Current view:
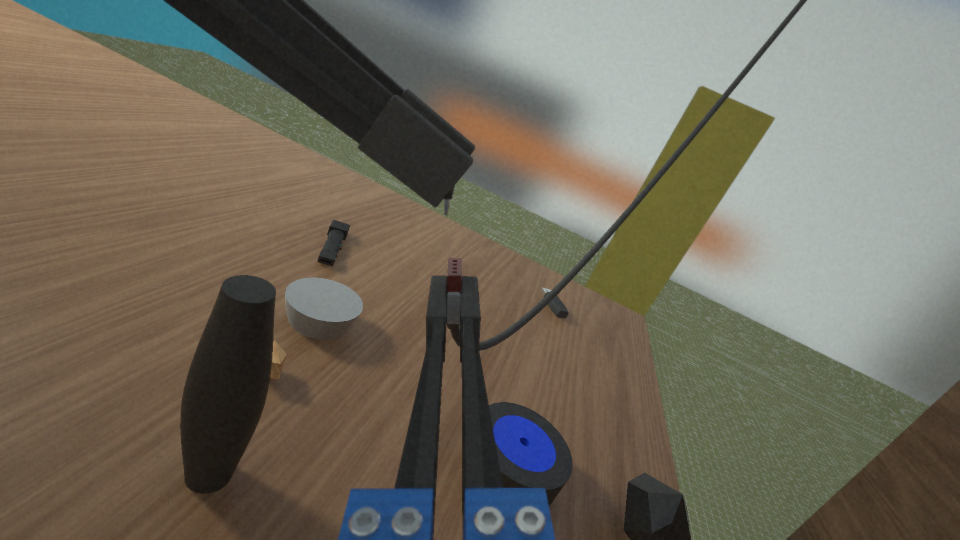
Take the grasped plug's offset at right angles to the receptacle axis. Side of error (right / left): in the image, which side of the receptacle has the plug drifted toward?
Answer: Left

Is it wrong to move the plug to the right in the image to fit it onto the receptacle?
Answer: No
